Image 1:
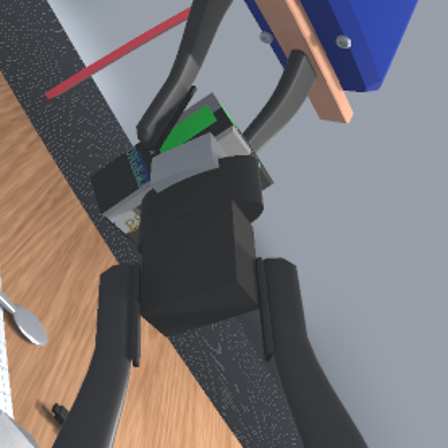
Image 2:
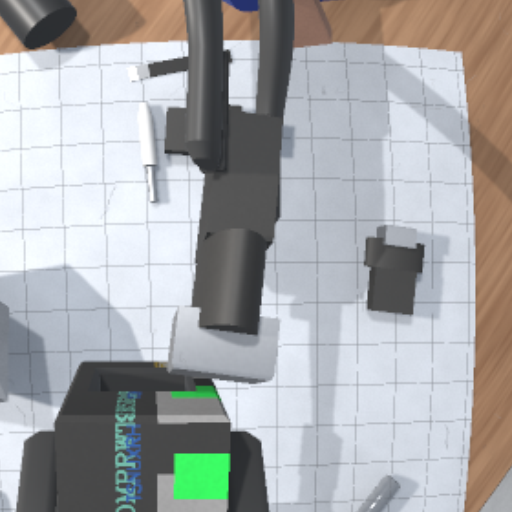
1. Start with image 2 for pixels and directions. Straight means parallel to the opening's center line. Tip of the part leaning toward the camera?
Yes
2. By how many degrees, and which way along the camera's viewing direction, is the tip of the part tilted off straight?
16° toward the camera
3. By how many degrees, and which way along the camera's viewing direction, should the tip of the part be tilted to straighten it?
16° away from the camera
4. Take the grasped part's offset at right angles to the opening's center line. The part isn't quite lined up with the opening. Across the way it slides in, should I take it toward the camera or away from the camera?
away
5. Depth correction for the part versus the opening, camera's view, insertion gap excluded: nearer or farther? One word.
farther
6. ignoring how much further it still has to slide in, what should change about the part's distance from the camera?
make it farther
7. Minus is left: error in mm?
12.5 mm
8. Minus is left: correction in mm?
-12.5 mm
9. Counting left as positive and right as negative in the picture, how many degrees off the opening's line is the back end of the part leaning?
-6°
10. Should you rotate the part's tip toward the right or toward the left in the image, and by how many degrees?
Toward the right, 6°
